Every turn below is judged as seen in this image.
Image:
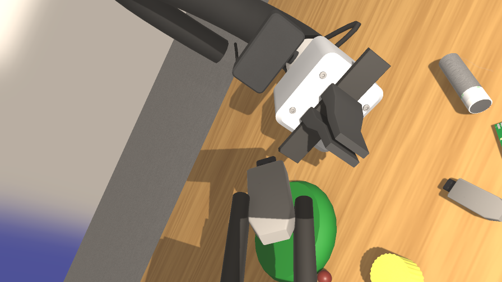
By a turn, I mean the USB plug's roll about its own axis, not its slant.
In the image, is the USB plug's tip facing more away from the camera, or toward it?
Away
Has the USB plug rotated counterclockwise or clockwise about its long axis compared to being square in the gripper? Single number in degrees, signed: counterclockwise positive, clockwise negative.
19
